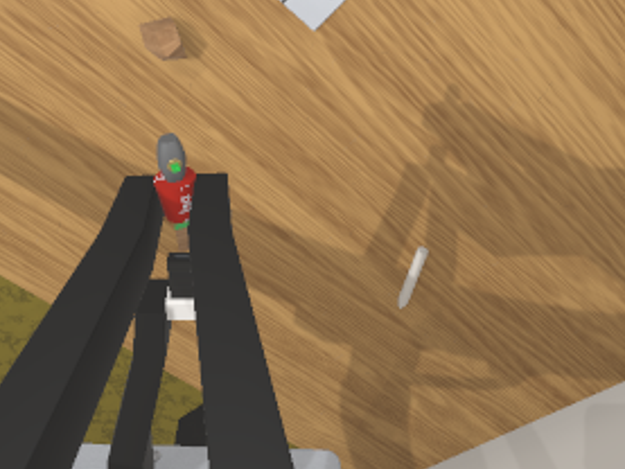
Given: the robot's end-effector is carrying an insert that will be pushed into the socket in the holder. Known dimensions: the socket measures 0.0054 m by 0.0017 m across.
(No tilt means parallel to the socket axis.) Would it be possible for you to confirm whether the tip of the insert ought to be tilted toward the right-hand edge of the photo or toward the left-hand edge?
It ought to be tilted toward the left-hand edge.
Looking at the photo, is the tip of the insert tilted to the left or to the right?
To the right.
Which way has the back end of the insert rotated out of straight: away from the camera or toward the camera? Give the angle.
Toward the camera, 3°
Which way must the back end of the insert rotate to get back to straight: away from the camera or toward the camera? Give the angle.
Away from the camera, 3°
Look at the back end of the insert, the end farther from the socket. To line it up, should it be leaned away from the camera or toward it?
Away
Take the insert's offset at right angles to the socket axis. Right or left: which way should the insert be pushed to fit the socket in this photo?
It should be pushed to the left.
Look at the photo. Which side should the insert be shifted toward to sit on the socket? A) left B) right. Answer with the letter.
A
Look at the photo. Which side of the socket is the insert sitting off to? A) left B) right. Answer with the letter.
B
